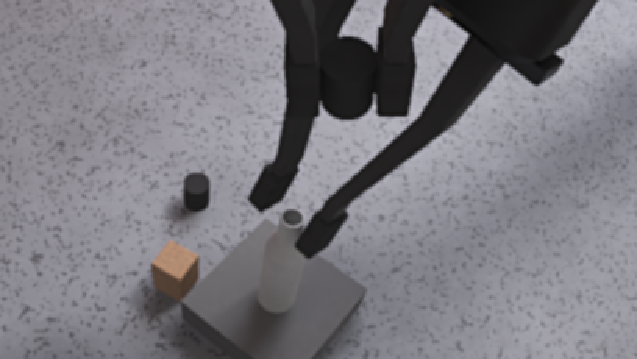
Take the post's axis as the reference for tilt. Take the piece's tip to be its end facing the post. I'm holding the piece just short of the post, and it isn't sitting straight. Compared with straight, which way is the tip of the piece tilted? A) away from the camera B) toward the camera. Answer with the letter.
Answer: A
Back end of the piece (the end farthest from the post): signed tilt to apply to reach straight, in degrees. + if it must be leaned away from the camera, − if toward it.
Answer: 12.5°
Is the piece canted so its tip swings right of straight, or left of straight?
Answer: Right
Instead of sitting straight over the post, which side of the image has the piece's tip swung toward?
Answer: Right
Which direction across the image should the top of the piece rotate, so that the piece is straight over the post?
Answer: Right
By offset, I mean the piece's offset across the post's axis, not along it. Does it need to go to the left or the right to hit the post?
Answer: left
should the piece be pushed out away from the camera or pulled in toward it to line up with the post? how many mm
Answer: pushed out away from the camera, 17.9 mm
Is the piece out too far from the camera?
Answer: No
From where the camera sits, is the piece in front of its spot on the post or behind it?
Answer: in front
